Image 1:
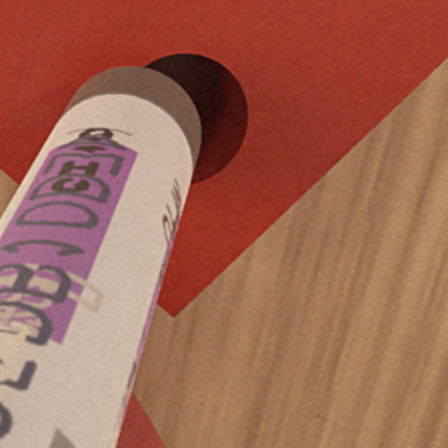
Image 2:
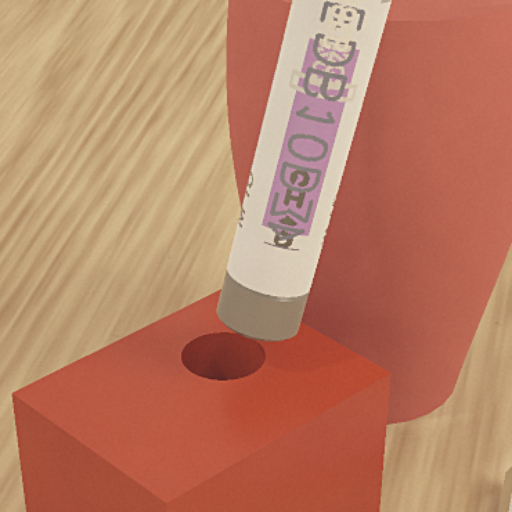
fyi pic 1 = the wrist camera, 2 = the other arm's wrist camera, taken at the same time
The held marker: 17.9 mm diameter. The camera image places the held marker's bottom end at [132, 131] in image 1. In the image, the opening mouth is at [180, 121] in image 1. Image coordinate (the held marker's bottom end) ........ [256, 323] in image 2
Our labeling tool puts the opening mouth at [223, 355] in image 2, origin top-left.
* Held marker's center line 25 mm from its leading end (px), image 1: [96, 216]
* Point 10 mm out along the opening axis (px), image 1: [188, 139]
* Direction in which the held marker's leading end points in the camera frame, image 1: [0.25, -0.55, 0.80]
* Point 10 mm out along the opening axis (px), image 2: [223, 316]
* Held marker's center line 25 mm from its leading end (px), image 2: [285, 214]
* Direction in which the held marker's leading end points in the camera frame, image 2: [-0.22, 0.81, 0.55]
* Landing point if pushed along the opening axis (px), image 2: [256, 360]
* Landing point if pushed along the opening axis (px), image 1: [128, 114]
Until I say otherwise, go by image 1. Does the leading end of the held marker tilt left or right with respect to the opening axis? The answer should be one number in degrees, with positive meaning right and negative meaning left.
+12.3
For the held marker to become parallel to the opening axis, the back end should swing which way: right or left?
Right
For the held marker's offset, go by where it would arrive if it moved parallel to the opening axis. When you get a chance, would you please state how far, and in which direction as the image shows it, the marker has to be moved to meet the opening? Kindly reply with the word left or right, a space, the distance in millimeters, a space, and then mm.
right 7.2 mm
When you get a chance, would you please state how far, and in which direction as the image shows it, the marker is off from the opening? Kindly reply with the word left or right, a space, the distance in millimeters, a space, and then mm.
left 7.2 mm
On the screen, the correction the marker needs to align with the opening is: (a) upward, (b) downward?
(b) downward
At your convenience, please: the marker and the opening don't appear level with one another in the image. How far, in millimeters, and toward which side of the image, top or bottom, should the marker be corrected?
Toward the bottom, 0.9 mm
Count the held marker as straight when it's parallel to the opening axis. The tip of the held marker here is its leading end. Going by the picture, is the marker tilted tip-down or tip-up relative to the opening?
tip-up
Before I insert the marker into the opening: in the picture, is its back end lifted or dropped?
Dropped
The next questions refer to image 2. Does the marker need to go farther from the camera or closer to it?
Farther from the camera, by 1.6 mm.
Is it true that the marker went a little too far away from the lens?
No
